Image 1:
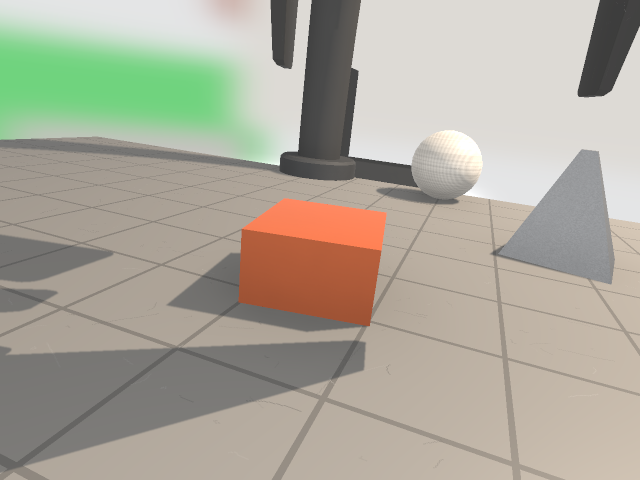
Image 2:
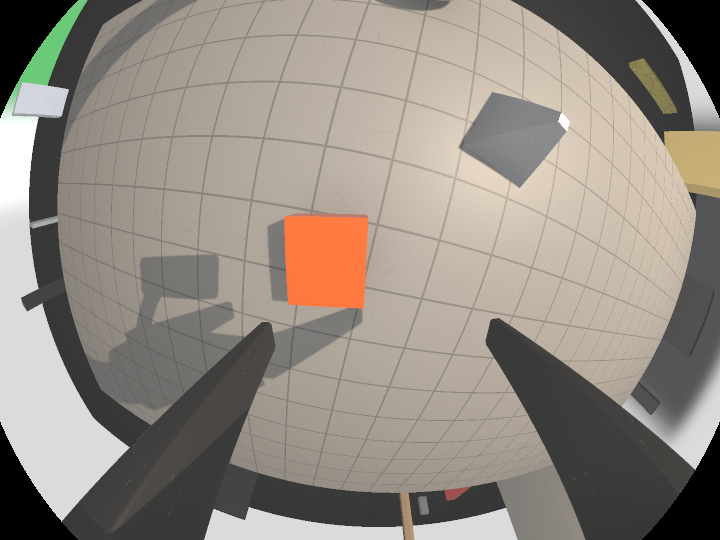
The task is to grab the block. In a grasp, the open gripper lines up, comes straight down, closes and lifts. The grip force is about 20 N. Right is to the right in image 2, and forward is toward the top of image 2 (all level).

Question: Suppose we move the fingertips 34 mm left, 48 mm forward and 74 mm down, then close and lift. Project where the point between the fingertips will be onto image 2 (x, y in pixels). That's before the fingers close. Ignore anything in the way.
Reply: (326, 211)

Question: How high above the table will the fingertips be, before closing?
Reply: 13 mm

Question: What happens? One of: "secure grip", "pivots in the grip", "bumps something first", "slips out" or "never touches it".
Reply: secure grip

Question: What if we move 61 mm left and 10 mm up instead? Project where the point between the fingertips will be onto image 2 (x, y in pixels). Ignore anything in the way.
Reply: (242, 344)

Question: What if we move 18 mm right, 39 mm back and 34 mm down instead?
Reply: (406, 358)

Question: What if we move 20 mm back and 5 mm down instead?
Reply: (381, 365)

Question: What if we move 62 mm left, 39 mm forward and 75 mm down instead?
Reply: (286, 226)
